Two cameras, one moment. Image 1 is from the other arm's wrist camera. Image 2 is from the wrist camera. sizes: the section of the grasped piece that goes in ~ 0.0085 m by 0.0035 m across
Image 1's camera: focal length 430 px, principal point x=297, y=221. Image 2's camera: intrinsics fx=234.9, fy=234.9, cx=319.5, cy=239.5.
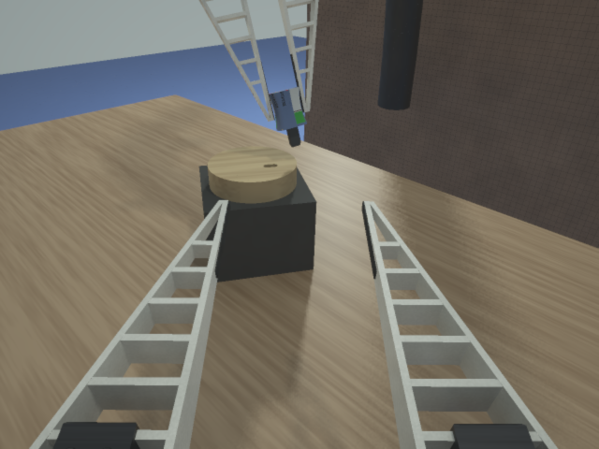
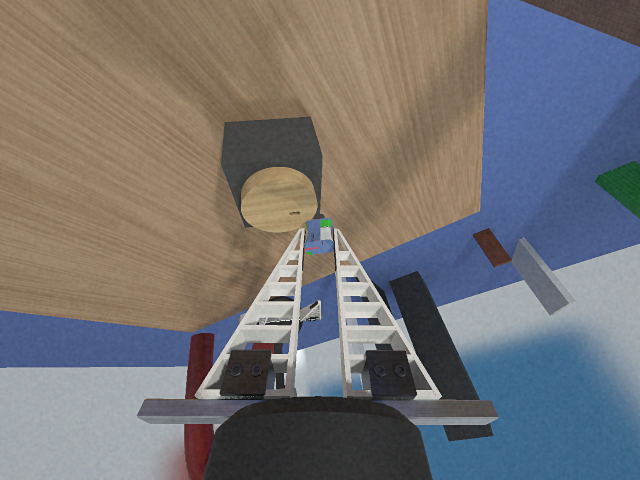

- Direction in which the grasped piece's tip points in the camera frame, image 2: [0.00, -0.66, 0.75]
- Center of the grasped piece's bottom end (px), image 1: x=296, y=146

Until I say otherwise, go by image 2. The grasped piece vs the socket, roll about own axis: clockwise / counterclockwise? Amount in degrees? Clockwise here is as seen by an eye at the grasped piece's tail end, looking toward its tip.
Hard to tell from this view: somewhere between 6.0° counterclockwise and 42.0° counterclockwise. I'd look again from closer, or from another side.

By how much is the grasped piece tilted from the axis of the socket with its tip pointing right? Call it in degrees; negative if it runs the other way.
8.8

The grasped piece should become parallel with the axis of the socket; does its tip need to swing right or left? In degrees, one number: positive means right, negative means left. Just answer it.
-8.8

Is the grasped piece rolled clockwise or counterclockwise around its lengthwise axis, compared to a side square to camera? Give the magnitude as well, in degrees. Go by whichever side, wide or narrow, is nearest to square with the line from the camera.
Can't tell exactly from this view: somewhere between 10.0° clockwise and 26.0° counterclockwise. I'd look again from closer, or from another side.
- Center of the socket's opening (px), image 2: x=294, y=213

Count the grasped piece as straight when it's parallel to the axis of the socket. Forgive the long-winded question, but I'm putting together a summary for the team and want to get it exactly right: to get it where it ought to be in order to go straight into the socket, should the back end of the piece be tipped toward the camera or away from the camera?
Away

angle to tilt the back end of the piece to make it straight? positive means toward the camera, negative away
-15.5°
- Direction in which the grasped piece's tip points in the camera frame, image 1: [0.22, 0.92, 0.33]
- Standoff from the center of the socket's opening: 10 mm
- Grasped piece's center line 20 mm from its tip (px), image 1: x=289, y=117
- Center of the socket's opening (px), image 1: x=270, y=165
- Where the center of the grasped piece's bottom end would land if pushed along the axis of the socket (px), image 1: x=295, y=159
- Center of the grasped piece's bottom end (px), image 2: x=319, y=215
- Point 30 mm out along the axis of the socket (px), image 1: x=269, y=123
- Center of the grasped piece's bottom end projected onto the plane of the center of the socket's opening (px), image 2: x=317, y=206

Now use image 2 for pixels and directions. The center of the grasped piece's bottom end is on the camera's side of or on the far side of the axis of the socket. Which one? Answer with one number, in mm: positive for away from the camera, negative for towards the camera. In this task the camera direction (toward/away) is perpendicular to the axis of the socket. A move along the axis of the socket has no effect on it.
-4
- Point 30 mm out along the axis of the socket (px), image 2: x=299, y=242

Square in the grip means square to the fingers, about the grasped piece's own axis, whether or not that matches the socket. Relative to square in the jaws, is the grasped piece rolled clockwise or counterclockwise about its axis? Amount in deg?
Can't tell exactly from this view: somewhere between 15.0° clockwise and 20.0° counterclockwise. A closer look or another angle would help.

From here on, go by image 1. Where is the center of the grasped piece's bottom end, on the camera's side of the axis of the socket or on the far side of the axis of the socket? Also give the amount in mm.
10 mm to the far side

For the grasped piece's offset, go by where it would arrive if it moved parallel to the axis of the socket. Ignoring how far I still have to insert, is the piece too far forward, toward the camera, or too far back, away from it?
It's too far back.

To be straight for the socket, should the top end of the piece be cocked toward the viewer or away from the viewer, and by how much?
Toward the viewer, 12.1°

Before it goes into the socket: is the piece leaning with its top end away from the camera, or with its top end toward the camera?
away
